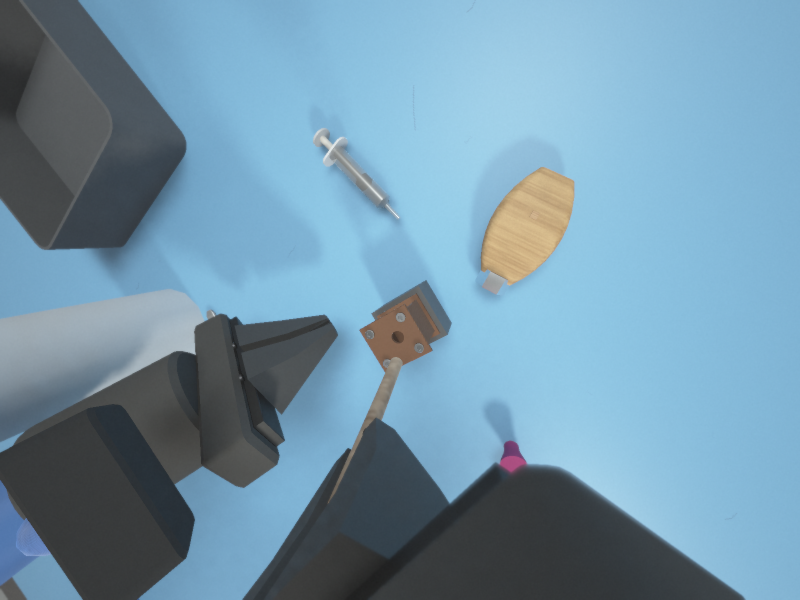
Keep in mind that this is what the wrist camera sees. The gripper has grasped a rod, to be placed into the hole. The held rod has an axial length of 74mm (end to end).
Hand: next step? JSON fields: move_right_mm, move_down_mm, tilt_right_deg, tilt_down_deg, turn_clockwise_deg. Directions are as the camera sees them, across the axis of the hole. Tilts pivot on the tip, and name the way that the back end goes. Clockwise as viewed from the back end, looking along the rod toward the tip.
{"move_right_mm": -6.2, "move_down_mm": -4.3, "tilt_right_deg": -2, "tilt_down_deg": -10, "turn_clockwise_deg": 0}

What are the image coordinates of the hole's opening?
[397, 337]

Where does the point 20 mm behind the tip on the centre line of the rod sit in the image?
[386, 387]

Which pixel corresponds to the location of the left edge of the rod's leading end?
[391, 361]

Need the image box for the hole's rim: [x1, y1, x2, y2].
[391, 330, 404, 343]

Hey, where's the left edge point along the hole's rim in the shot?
[391, 336]

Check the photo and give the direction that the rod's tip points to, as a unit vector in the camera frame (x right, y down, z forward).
[0.22, -0.37, 0.90]

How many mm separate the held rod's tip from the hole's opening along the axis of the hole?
24.3 mm

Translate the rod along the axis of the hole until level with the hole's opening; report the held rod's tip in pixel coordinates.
[408, 345]

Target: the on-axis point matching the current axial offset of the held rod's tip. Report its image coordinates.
[384, 352]

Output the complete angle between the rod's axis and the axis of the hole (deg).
10.3
